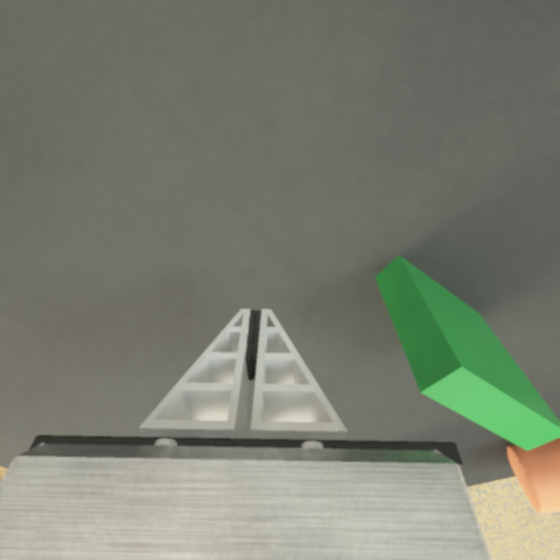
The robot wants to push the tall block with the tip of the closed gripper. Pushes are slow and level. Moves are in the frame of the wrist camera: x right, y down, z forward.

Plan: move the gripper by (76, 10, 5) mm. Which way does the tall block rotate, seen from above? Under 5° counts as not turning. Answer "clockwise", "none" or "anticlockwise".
clockwise
